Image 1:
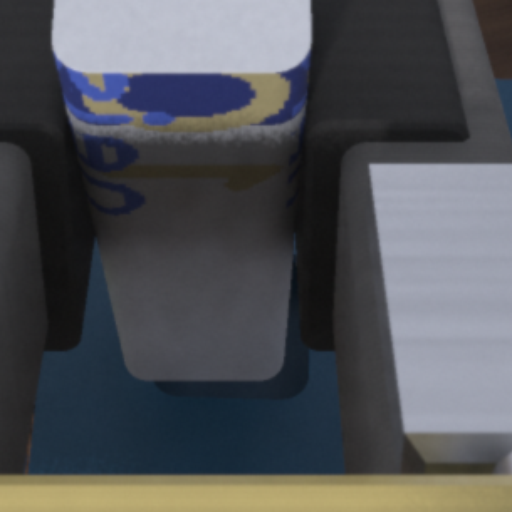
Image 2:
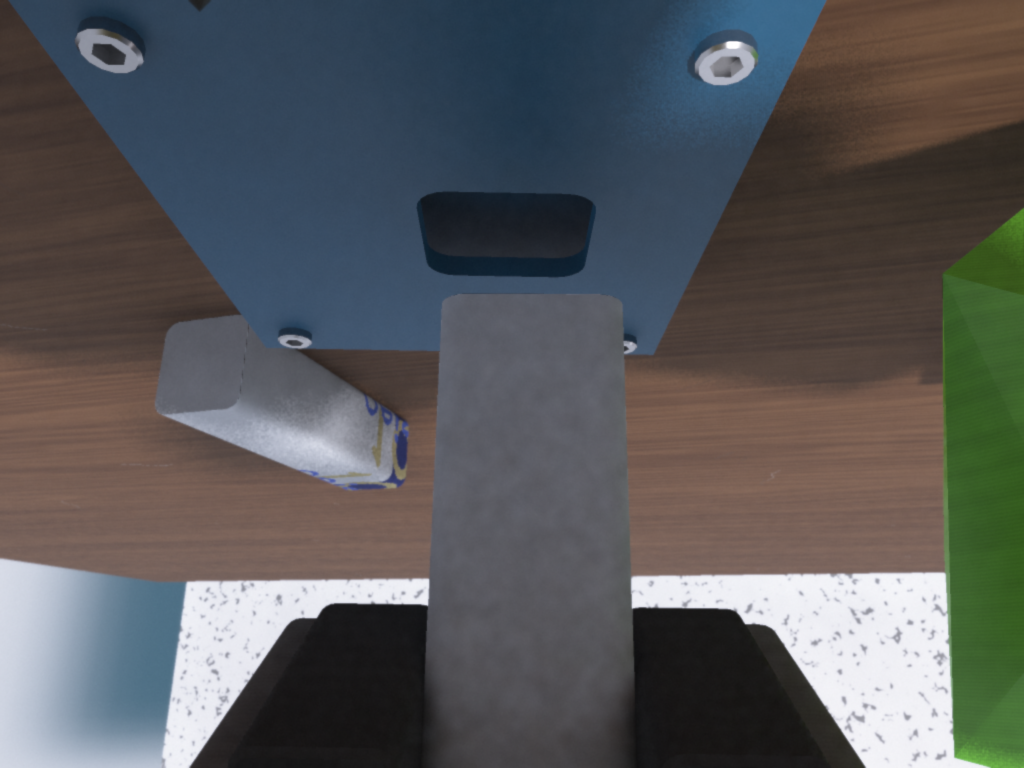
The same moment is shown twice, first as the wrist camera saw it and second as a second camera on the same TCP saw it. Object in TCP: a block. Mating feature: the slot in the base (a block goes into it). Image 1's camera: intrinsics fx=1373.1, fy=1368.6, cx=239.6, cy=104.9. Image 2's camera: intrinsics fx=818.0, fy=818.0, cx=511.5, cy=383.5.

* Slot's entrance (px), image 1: (231, 322)
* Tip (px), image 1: (204, 305)
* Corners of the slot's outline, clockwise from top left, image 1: (158, 247), (310, 252), (309, 400), (148, 395)
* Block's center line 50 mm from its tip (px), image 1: (189, 63)
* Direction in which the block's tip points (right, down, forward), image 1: [0.00, 0.48, 0.87]
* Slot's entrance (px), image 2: (506, 238)
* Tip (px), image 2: (531, 329)
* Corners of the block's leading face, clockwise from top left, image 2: (439, 292), (625, 293), (608, 359), (455, 358)
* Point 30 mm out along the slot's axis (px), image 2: (500, 523)
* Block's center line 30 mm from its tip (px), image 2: (529, 650)
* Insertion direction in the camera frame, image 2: [0.01, -0.95, 0.33]
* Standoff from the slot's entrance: 11 mm
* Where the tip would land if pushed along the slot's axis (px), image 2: (532, 228)
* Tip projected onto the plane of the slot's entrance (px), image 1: (207, 340)

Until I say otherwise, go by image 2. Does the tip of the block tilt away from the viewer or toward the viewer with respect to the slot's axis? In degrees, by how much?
0°

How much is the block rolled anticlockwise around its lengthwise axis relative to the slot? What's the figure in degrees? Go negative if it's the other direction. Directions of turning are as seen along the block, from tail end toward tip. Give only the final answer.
2

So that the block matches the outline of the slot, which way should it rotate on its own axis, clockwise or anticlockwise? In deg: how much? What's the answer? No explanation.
Clockwise, 2°

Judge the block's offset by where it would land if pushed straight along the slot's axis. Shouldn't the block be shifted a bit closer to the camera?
No

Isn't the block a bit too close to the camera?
Yes

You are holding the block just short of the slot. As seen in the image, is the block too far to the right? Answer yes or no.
Yes

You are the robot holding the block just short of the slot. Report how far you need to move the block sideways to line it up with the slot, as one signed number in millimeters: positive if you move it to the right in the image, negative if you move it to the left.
-3 mm

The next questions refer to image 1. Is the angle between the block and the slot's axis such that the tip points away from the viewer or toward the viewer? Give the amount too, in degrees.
0°

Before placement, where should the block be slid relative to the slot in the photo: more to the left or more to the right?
It should be slid more to the right.

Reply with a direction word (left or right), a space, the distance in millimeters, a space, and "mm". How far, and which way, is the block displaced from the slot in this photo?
left 3 mm

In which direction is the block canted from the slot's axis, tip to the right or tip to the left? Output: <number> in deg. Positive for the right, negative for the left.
0
